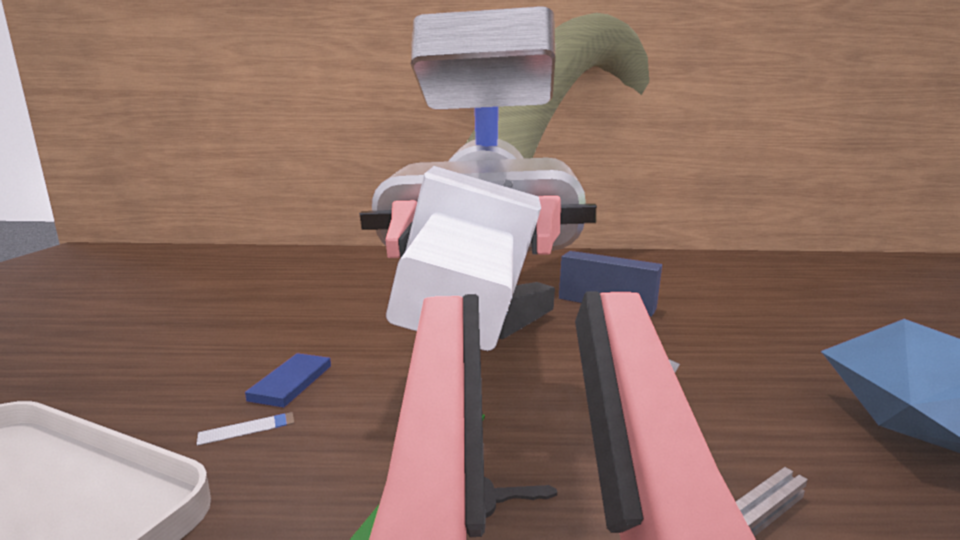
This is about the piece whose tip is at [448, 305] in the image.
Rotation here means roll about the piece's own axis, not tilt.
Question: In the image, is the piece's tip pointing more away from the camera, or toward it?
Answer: toward

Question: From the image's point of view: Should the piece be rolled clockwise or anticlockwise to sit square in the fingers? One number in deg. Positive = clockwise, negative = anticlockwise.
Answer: -18

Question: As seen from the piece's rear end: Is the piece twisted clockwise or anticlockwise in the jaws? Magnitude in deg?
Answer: 18° anticlockwise

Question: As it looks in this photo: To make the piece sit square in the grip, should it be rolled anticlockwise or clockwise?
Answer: anticlockwise

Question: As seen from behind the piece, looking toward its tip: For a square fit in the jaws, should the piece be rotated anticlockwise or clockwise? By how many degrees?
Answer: 18° clockwise
